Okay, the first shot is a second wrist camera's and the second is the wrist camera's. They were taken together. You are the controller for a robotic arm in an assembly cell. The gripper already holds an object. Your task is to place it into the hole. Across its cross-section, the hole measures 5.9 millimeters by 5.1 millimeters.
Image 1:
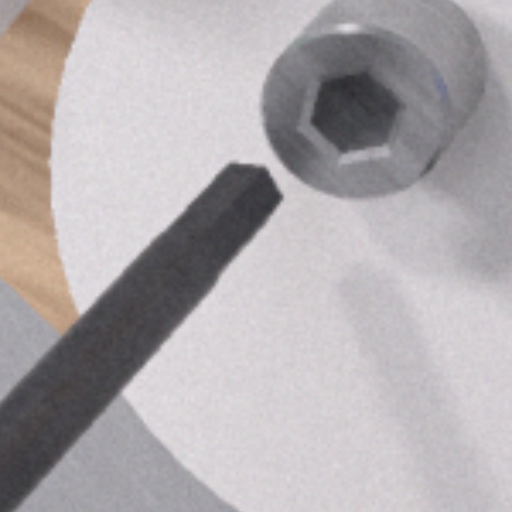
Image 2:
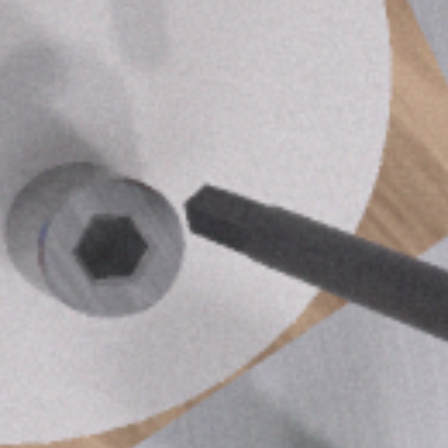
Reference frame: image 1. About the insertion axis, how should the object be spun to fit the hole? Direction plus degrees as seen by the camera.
CCW 18.0°
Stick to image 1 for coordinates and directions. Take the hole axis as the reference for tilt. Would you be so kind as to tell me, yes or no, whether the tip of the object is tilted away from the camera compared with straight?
No
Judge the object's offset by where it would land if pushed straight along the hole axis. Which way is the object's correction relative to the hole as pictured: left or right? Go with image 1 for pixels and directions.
Right
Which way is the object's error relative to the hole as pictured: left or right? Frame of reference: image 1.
Left
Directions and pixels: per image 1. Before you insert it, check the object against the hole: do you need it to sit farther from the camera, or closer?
Closer
